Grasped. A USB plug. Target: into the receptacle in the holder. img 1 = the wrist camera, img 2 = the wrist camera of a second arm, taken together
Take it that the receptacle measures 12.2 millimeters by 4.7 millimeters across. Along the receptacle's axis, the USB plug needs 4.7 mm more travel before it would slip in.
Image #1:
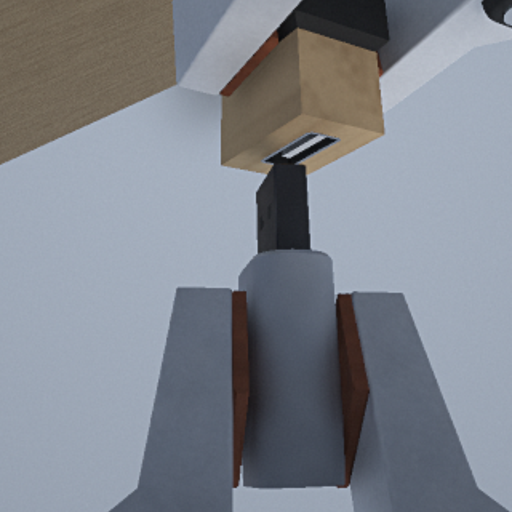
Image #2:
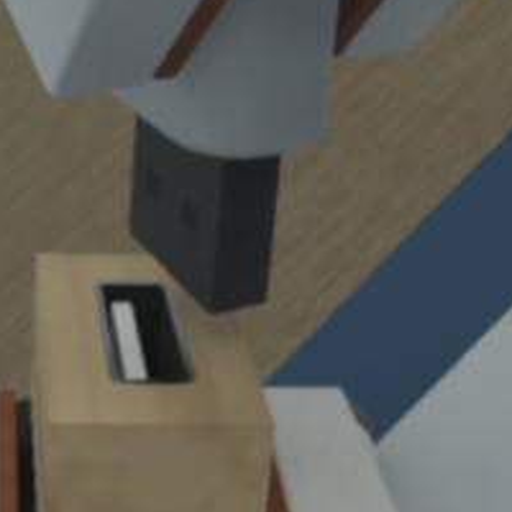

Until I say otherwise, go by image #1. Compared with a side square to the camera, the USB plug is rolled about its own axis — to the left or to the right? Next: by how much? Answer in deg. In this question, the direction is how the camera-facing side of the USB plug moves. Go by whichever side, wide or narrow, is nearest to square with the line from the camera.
Right, 14 degrees
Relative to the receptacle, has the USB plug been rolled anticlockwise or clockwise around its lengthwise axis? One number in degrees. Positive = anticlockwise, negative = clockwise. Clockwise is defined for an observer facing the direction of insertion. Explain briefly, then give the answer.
Across its tip, its midline runs from (264, 177) to (295, 178)
Matched to the receptacle, that would run from (266, 175) to (293, 180)
So it's rolled about 20° anticlockwise
Answer: +20
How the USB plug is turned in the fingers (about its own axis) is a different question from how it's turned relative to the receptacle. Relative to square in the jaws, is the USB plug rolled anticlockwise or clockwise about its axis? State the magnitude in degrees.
Clockwise, 7 degrees
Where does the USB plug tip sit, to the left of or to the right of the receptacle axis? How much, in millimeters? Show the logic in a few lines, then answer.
Tip at (280, 178), receptacle at (299, 150)
Gap along the axis ≈ 4.7 mm
Pushed straight in, it lands at (278, 146)
Its miss has a component of 20.4 px to the left
Scale that way ≈ 6.96 px/mm
Offset = 20.4 / 6.96 = 2.9 mm
Answer: Left, 2.9 mm
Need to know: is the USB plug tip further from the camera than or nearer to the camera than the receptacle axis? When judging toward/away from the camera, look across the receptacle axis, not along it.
Nearer
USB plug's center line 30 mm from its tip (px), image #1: (289, 415)
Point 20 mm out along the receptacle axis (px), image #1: (306, 292)
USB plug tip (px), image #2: (193, 268)
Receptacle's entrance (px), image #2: (141, 328)
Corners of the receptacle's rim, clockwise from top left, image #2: (100, 284), (162, 284), (189, 380), (117, 379)
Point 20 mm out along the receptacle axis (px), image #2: (160, 60)
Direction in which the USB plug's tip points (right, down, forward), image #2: [-0.03, 0.95, 0.30]
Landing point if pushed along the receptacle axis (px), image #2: (189, 327)
